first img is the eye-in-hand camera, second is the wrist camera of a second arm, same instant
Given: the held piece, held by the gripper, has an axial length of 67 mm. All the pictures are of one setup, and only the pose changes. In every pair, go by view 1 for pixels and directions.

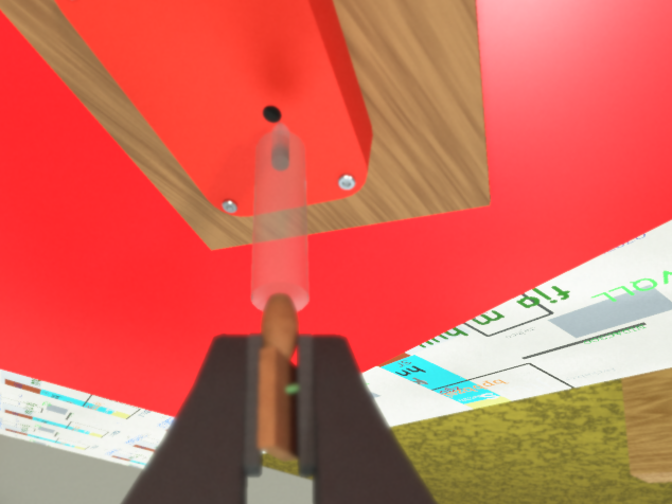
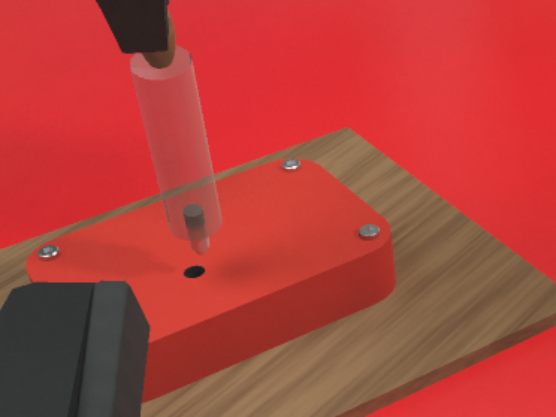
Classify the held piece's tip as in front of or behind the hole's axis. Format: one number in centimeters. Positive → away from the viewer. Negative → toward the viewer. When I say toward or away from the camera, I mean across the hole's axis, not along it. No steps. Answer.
-0.33

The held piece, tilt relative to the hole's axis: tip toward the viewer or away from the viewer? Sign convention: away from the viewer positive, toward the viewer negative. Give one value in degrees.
5

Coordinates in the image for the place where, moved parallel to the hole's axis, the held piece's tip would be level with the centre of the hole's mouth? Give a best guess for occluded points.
(285, 104)

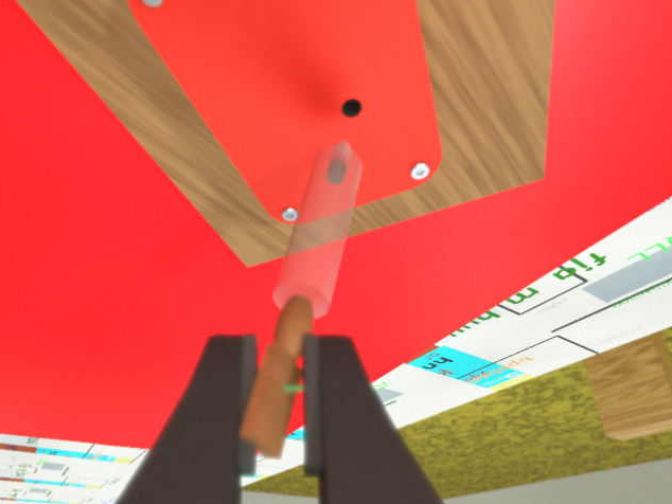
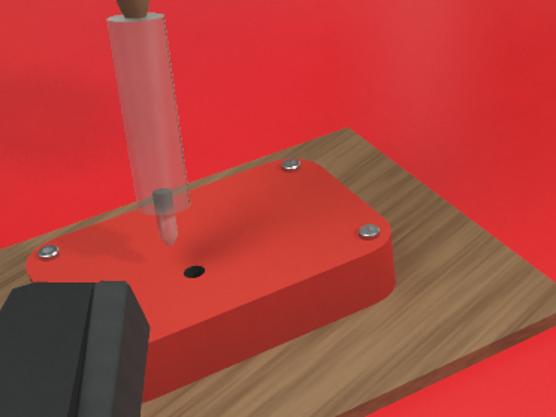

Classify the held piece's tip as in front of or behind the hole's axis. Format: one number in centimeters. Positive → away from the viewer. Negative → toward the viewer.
0.31

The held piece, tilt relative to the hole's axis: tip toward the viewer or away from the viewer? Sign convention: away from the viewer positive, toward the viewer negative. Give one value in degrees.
6

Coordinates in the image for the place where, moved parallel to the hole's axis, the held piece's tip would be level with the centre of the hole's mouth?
(342, 123)

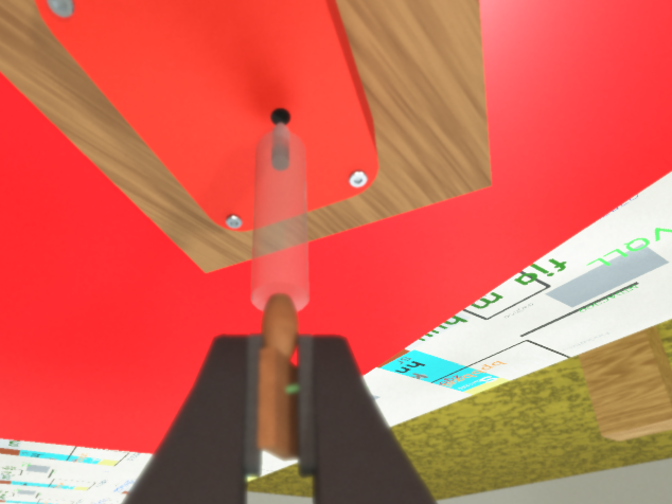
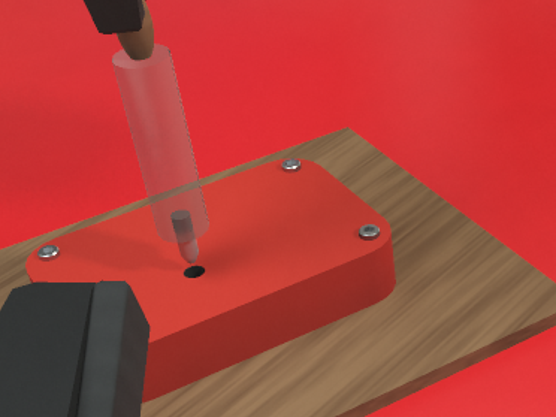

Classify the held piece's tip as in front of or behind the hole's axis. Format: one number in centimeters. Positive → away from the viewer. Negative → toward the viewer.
0.00

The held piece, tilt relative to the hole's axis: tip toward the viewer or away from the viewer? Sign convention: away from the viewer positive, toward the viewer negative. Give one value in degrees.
0

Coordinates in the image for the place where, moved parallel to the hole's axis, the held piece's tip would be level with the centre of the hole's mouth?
(280, 117)

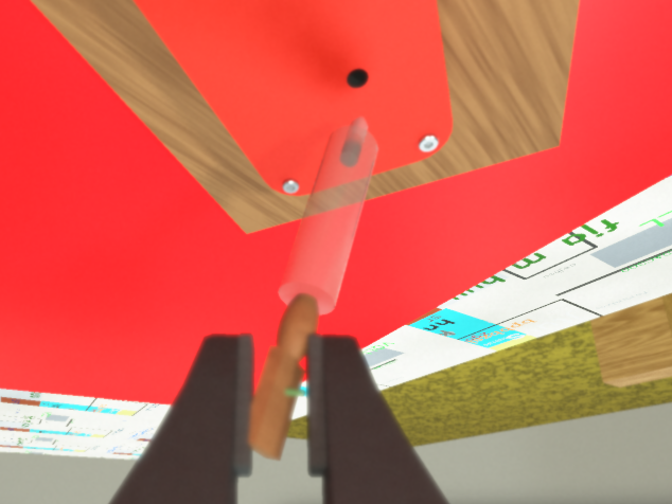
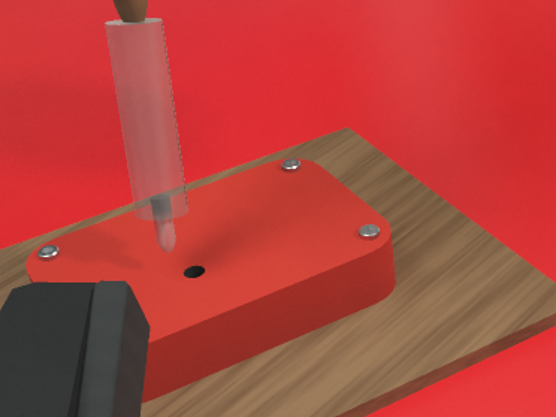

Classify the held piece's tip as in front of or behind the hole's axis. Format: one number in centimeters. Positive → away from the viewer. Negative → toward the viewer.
0.38

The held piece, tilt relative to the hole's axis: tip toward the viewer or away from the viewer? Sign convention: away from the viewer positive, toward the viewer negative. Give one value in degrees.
7

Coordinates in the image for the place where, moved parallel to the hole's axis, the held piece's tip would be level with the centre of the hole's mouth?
(359, 95)

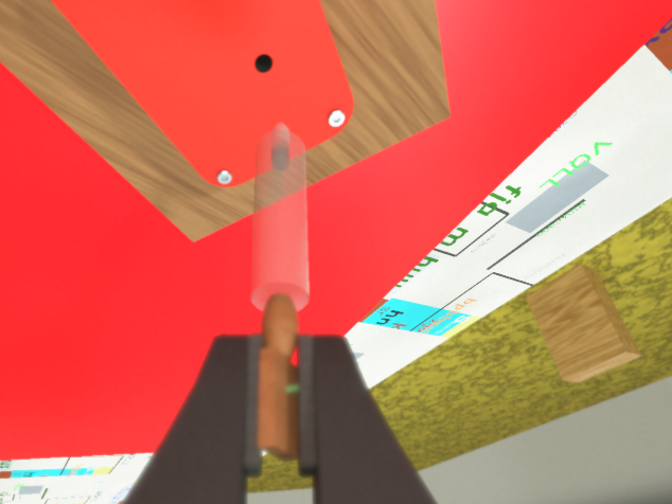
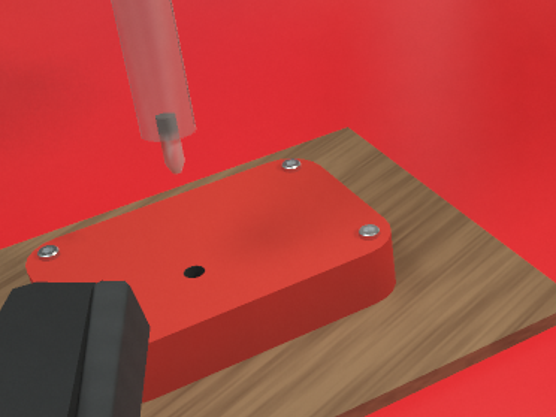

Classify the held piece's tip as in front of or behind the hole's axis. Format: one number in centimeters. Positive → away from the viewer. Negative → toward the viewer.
-0.12

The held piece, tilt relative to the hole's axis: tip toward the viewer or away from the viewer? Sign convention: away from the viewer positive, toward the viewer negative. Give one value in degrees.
2

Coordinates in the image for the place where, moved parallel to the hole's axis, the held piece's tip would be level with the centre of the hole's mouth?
(263, 57)

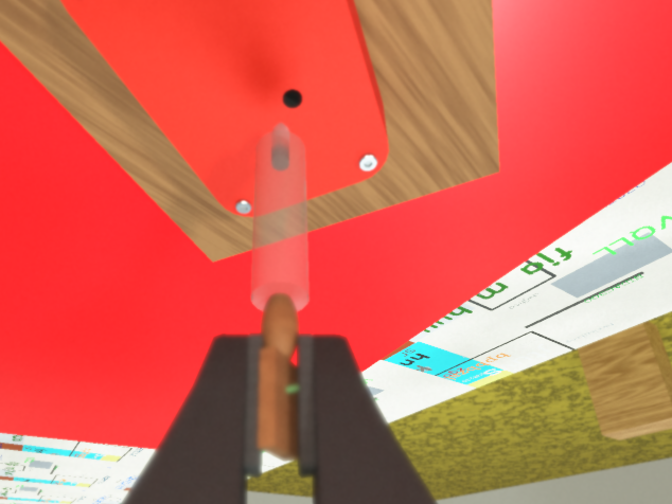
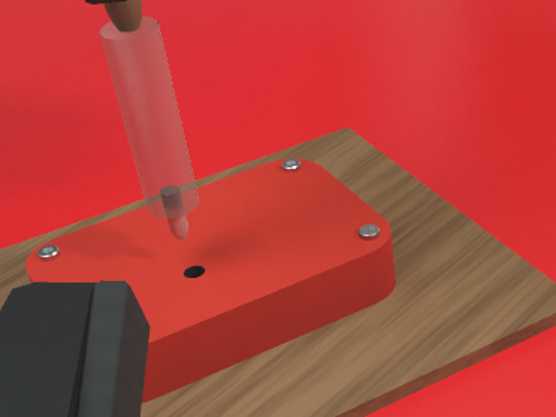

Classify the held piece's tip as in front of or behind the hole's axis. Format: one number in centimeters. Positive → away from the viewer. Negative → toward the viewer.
0.12

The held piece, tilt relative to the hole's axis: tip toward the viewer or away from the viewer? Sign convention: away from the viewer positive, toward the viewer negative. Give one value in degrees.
0

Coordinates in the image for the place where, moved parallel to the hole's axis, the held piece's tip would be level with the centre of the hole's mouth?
(280, 104)
